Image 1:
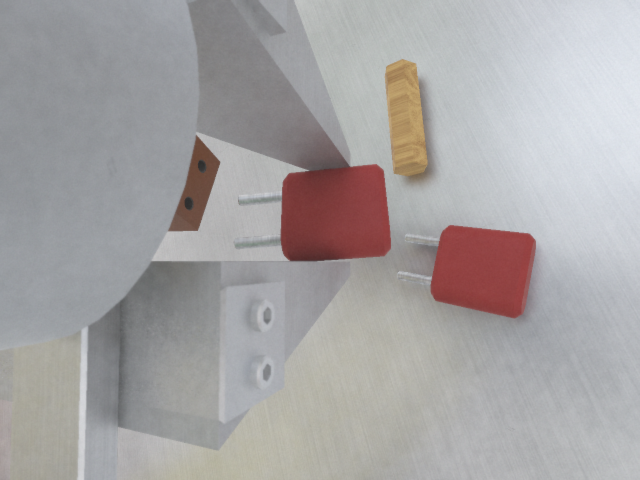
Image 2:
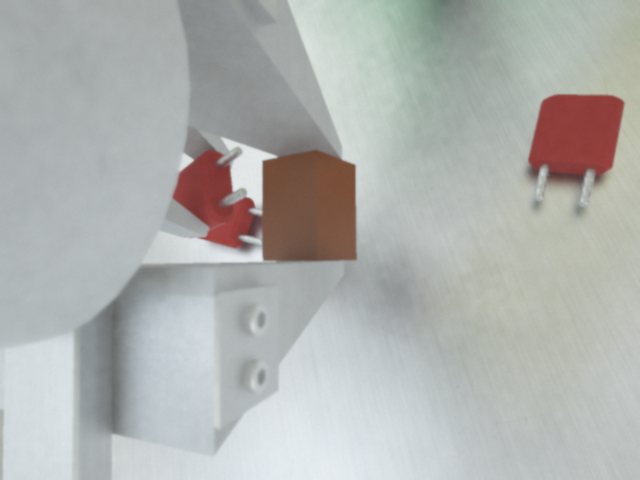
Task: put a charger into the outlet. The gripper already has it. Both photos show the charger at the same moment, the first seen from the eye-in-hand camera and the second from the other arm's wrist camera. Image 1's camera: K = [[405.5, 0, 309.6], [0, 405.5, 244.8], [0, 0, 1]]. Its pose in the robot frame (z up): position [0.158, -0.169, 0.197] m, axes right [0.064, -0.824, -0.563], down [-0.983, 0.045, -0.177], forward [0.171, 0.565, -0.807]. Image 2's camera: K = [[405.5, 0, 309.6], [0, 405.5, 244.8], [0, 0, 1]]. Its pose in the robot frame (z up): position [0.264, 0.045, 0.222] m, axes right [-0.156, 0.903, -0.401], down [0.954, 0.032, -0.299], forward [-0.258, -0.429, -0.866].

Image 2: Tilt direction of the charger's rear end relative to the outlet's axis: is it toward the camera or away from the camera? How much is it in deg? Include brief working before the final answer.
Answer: Tip at [241, 170]
50 mm back along its center line: [190, 203]
If it were straight, that would be at [171, 183]
The difference has a component of 13.2 px away from the camera
At about 1.59 px/mm, that's 13.2 / 1.59 = 8.3 mm
Its rear end leans asin(8.3 / 50) = 10° that way, so its tip points toward the camera
So: away, 10°

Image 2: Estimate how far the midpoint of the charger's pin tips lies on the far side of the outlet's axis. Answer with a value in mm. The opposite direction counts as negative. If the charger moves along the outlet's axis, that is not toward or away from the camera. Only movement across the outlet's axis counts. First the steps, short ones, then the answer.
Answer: Image 2: tip at [241, 170], outlet at [286, 208]
Image 1: tip at [237, 221], outlet at [195, 184]
Let g be the gap along the axis, d the offset away from image 2's camera, and s the offset downward in image 2
s ≈ -17.8 mm
In image 2 it looks 17.6 mm out along the axis: 0.78 g - 0.62 d - 0.04 s = 17.6
In image 1 it looks 13.3 mm out along the axis: 0.78 g + 0.4 d + 0.49 s = 13.3
Solving: g = 25.7 mm, d = 5.0 mm
So: 5.0

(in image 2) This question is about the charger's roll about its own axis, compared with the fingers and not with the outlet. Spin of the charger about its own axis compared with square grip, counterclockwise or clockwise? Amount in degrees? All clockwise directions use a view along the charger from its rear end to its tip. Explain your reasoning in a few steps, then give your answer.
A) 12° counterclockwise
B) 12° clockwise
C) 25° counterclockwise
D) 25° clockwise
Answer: Across its tip, its midline runs from [238, 146] to [244, 196]
Square in the fingers, that would run from [248, 150] to [234, 193]
So it's rolled about 25° clockwise
So: D

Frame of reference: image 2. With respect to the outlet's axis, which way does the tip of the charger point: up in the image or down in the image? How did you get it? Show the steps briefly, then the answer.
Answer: Tip at [241, 170]
50 mm back along its center line: [190, 203]
If it were straight, that would be at [171, 183]
The difference has a component of 21.8 px down in the image
At about 1.96 px/mm, that's 21.8 / 1.96 = 11.1 mm
Its rear end leans asin(11.1 / 50) = 13° that way, so its tip points up in the image
So: up

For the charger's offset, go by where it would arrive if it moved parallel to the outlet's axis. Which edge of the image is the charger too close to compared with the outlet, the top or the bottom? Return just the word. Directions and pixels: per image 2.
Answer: top

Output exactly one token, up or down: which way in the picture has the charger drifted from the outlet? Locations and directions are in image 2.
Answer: up
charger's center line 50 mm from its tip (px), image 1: [369, 209]
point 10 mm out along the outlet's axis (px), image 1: [215, 182]
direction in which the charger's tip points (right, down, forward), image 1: [-0.99, 0.08, 0.14]
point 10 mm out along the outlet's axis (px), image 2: [267, 210]
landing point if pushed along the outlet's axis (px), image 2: [287, 162]
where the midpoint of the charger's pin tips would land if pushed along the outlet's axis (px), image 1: [184, 223]

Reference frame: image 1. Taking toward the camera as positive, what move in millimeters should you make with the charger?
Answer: -9.6 mm
